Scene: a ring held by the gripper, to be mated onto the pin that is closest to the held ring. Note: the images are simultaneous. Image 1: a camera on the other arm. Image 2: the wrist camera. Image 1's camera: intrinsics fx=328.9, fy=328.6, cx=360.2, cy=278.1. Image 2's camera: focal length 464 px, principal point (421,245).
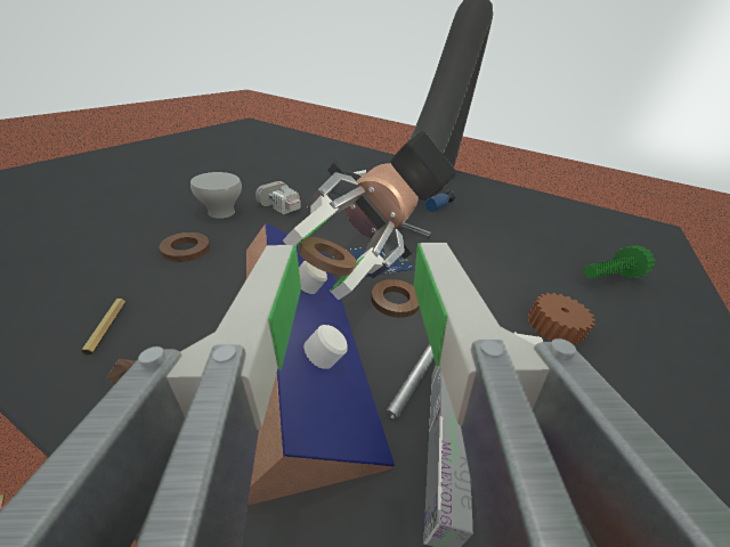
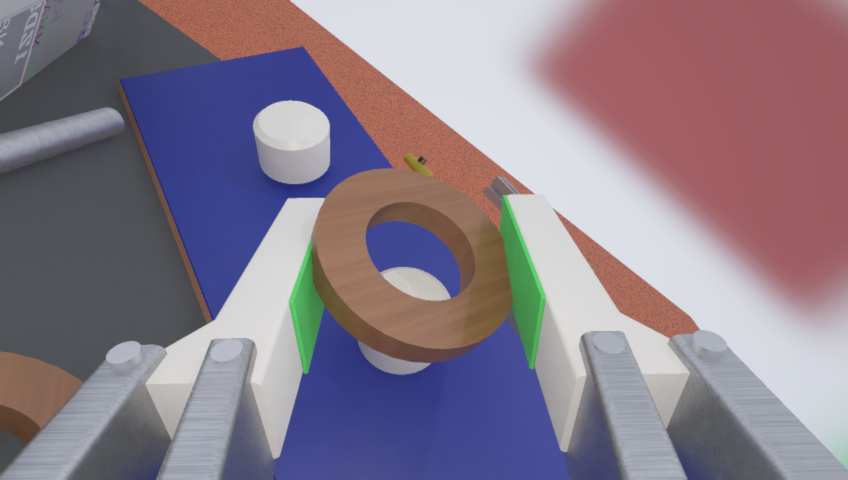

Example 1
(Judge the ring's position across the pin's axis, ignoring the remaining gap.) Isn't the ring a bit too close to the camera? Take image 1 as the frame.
Yes

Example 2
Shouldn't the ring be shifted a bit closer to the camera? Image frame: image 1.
No

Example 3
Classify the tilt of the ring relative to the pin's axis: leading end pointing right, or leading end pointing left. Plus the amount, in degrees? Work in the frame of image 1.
15° right

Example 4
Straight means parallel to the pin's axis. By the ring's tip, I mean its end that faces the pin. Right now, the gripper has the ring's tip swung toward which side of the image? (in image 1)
Right

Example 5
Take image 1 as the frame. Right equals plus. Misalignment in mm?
0.9 mm

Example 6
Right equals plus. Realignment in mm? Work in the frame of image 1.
-0.9 mm

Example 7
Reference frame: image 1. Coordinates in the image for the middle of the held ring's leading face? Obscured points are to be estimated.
(326,259)

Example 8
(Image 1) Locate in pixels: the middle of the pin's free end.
(316,269)

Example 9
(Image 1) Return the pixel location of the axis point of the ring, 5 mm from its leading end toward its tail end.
(328,254)

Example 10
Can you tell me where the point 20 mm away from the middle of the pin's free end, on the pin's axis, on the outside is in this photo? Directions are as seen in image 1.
(330,252)

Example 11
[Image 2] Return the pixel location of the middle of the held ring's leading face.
(410,266)

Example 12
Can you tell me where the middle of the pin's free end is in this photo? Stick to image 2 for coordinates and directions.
(407,302)

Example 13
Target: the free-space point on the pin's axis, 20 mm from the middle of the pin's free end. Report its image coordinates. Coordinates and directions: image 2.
(417,259)

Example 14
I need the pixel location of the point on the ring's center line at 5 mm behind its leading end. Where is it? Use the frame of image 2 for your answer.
(418,254)

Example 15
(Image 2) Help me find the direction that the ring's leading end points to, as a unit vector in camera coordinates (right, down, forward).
[-0.38, 0.57, 0.73]

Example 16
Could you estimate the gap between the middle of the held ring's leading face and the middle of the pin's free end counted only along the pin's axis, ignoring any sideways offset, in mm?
13.5

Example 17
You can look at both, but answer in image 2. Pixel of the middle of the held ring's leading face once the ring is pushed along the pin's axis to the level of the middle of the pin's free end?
(404,294)

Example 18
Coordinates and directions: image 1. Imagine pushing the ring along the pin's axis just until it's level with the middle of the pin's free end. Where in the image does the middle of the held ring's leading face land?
(316,270)
